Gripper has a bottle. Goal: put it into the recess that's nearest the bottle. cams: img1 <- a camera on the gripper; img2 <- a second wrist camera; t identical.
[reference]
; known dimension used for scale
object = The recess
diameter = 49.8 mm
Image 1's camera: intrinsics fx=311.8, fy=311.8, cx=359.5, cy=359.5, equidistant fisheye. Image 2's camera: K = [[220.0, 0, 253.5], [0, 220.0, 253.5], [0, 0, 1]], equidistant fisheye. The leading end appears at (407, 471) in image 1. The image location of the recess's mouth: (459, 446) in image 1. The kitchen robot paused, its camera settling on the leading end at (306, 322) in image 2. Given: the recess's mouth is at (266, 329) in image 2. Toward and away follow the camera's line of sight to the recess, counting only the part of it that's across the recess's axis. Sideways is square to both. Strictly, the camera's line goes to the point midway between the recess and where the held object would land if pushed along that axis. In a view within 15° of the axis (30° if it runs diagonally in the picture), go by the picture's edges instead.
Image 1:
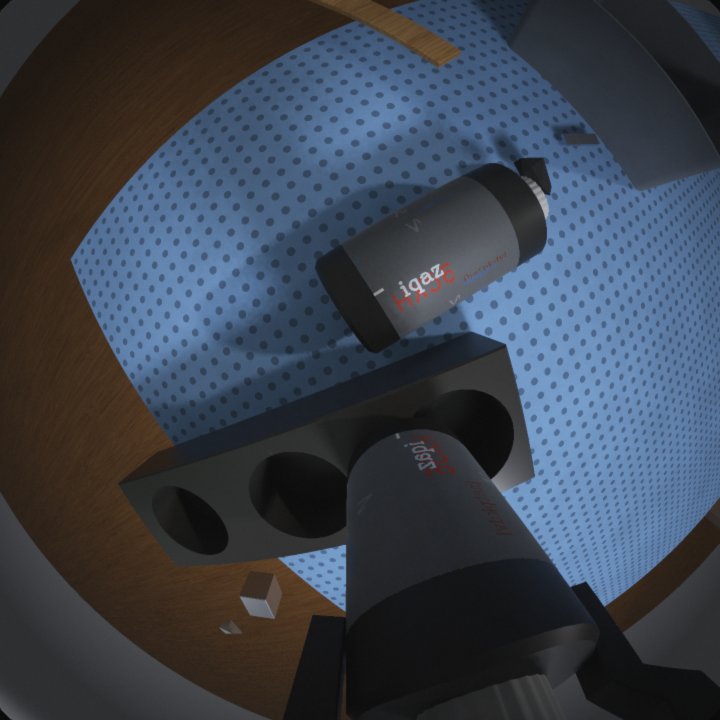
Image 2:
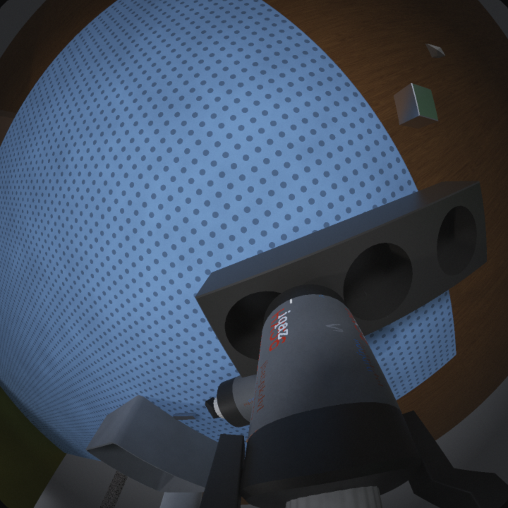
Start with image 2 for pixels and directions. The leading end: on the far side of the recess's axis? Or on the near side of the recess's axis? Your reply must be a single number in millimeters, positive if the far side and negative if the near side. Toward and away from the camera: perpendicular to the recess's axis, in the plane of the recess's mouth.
-3.3
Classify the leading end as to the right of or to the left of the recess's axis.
right
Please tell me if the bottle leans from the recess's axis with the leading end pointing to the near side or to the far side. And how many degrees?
near side, 1°
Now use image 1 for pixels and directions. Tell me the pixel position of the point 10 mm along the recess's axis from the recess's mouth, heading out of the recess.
(465, 458)
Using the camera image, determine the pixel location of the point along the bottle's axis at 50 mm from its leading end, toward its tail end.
(437, 560)
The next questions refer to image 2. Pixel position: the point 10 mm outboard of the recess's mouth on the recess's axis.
(267, 339)
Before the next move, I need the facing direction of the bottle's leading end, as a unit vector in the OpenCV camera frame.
[0.10, -0.26, 0.96]
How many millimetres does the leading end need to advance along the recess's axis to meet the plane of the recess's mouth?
4.9 mm
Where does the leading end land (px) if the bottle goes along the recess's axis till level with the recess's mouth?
(305, 317)
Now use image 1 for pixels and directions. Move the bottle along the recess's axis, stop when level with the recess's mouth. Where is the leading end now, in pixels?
(406, 464)
